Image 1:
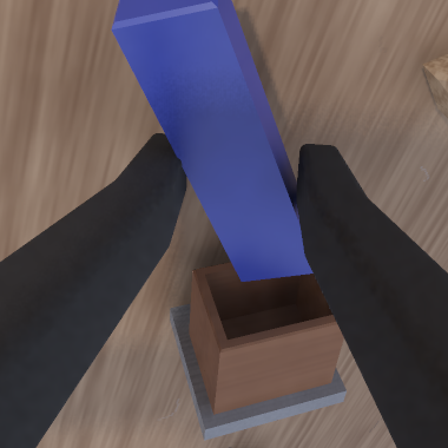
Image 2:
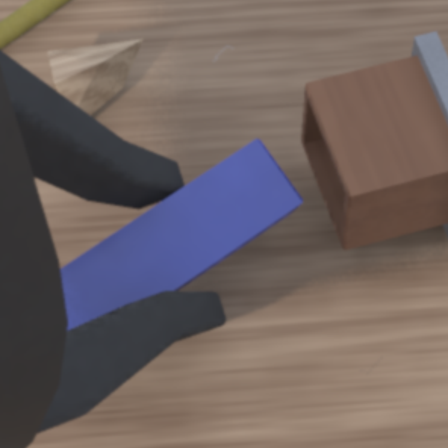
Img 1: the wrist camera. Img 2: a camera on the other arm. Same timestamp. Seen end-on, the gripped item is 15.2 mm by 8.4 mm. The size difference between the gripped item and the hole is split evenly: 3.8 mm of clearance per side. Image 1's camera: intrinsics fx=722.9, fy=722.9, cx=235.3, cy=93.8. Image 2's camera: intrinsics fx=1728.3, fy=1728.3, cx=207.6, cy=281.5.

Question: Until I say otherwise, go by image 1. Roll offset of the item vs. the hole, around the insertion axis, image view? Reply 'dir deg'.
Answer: cw 21
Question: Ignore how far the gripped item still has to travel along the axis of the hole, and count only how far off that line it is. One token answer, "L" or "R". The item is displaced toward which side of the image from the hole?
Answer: R
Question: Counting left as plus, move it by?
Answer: 1.1 mm
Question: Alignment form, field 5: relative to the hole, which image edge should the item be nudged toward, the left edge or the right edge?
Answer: Left edge
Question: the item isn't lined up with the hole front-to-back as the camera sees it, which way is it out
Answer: back, away from the camera
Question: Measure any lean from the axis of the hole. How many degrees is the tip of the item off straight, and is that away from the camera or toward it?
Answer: 9°, away from the camera
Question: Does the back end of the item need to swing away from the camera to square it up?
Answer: Yes
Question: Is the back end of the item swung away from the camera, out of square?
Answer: No
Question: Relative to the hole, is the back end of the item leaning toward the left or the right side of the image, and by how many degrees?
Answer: Toward the left side, 19 degrees
